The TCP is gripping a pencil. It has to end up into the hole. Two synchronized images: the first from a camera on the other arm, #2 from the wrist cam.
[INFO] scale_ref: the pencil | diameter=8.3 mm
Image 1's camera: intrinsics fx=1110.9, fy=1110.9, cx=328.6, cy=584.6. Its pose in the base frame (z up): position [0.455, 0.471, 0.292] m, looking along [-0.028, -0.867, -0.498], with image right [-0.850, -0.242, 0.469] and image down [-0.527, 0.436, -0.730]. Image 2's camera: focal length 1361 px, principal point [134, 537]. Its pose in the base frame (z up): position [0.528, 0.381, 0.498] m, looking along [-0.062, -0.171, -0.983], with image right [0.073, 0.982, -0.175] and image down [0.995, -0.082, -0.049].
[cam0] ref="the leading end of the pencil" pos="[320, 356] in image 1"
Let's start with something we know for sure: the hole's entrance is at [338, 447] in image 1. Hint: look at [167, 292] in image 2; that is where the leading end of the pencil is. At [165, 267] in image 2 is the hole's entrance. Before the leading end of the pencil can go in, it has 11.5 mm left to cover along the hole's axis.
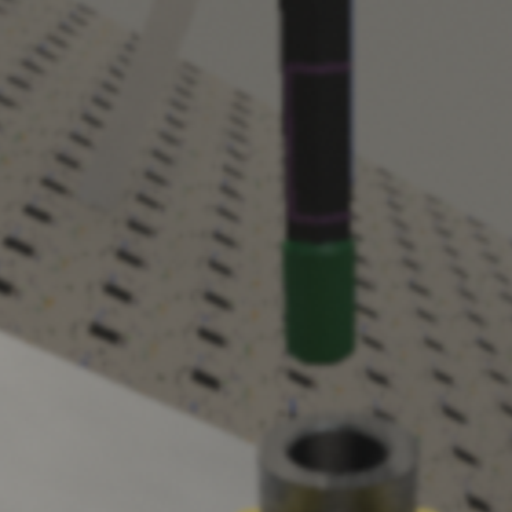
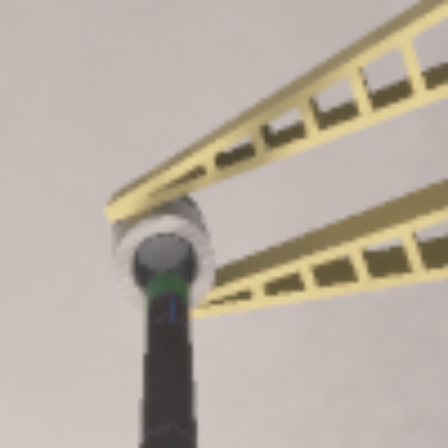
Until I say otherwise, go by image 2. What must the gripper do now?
Tilt the pencil's back end 2 deg right, pivoting on its leading end. Move the pencil 2.3 mm toward the top of the picture. Then slide it straight in.
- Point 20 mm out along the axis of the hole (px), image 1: [338, 288]
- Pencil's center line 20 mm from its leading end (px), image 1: [318, 178]
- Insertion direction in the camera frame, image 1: [0.00, 0.82, 0.57]
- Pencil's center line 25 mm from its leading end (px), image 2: [167, 328]
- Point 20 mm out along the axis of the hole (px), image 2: [168, 290]
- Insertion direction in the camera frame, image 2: [-0.01, -0.39, 0.92]
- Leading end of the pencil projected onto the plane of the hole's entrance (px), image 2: [165, 278]
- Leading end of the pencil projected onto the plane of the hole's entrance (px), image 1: [320, 444]
